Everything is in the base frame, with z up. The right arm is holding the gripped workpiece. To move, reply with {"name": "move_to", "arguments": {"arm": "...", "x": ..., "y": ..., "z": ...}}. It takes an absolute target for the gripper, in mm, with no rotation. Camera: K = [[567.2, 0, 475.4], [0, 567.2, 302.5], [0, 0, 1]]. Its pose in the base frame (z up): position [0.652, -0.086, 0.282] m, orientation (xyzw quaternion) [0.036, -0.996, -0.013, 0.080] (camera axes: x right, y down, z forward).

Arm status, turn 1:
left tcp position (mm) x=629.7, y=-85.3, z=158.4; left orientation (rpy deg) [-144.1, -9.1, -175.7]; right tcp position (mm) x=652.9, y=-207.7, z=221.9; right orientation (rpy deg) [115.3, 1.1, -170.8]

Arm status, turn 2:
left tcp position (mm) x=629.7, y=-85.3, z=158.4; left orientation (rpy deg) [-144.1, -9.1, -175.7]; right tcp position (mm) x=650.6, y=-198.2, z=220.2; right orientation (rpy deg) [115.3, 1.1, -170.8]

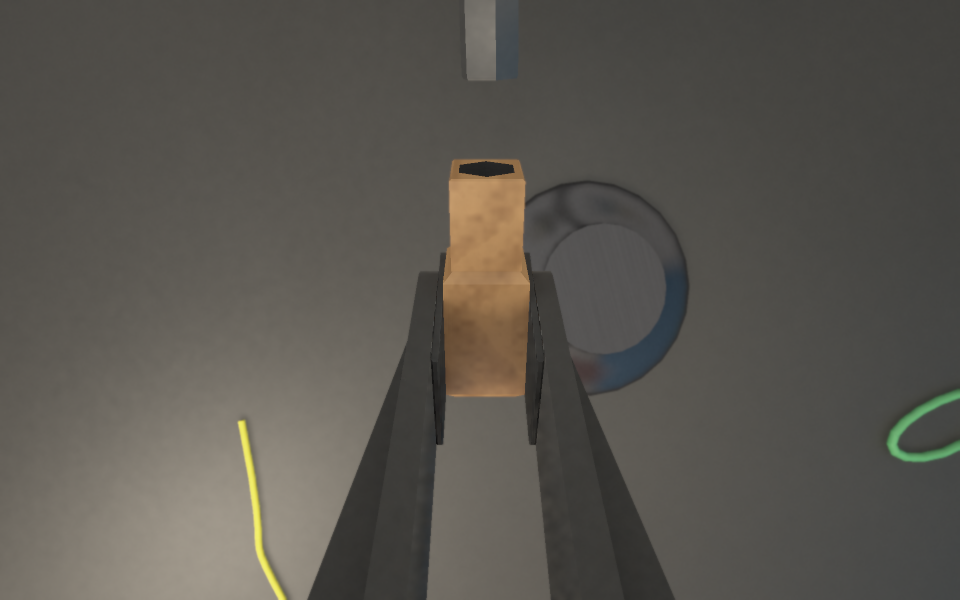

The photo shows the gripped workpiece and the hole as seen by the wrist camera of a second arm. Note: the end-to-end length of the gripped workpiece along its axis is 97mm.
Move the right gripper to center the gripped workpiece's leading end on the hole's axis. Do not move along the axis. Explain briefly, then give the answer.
Now at x=650.6, y=-198.2, z=220.2
Move by x=0.2, y=-0.7, z=-1.4
x: 650.6 + 0.2 = 650.8
y: -198.2 - 0.7 = -198.9
z: 220.2 - 1.4 = 218.8
=> {"name": "move_to", "arguments": {"arm": "right", "x": 650.8, "y": -198.9, "z": 218.8}}
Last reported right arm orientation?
[115.3, 1.1, -170.8]
